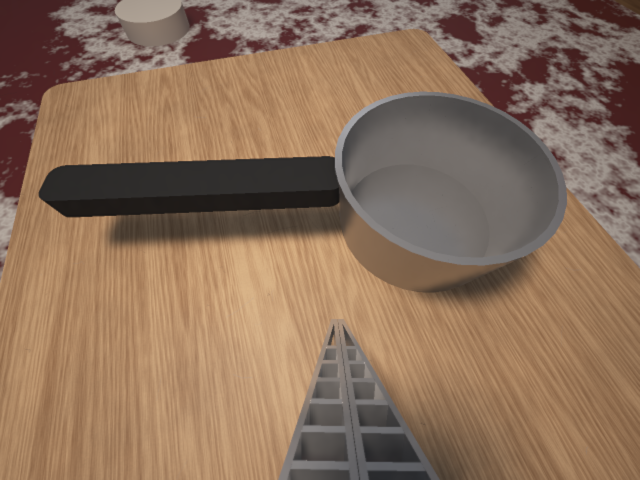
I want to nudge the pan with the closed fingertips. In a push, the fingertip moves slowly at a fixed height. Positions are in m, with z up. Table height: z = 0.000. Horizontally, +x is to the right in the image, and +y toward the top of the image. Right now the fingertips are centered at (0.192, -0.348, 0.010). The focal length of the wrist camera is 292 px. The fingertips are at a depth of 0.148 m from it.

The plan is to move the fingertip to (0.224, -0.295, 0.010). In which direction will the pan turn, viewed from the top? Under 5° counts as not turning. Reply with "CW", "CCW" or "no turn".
no turn
